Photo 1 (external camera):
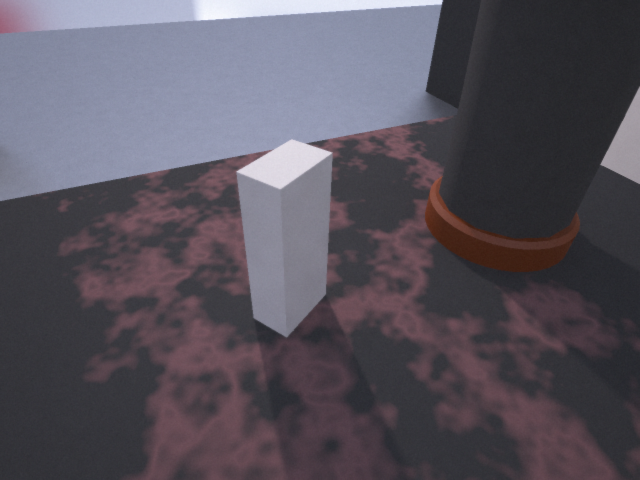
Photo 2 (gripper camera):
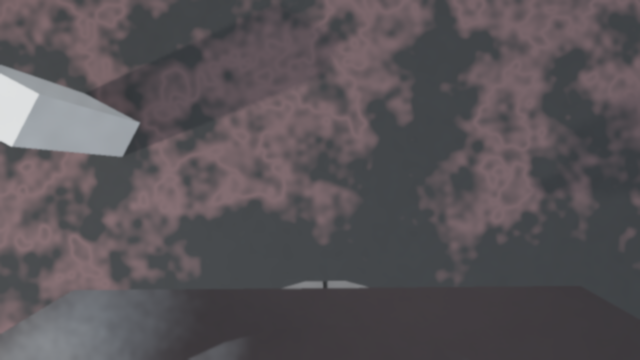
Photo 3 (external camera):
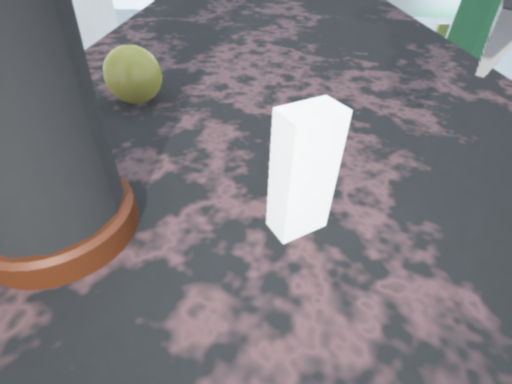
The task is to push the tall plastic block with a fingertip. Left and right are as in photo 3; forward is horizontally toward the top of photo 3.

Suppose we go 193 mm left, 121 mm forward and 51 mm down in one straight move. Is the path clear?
Yes
